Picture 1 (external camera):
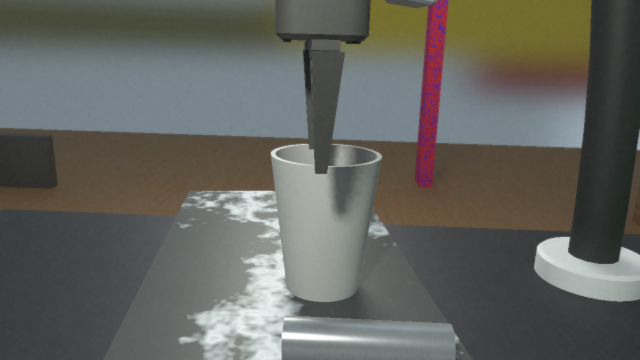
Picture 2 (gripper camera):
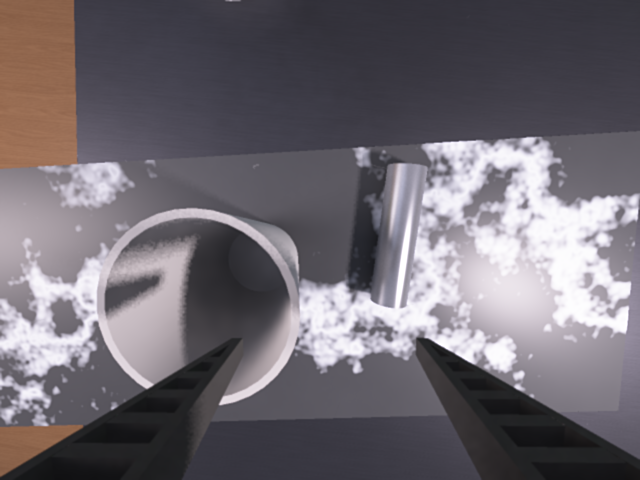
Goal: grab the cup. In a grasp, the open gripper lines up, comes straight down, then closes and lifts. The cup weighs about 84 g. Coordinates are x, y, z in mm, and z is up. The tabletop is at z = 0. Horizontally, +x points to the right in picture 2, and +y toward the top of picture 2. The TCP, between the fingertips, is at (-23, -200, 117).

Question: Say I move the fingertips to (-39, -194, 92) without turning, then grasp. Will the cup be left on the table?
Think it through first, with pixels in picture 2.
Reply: Open fingertips: (225, 307) and (365, 306)
Their height above the table: 92 mm
Way in: clear.
The fingers overlap it by 17 mm from their tips.
Width at the pads: 5 mm
Once gripped, the pads press on it head-on.
Weight: about 84 g
Center of mass: (241, 275), 40 mm horizontally from the middle of where it's gripped
The pads can hold that.
Answer: No

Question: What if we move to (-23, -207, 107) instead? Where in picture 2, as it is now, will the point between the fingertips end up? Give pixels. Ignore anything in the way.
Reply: (328, 350)

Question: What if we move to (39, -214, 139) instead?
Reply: (534, 431)

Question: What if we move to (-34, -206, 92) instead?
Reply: (304, 331)

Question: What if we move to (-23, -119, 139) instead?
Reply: (330, 97)
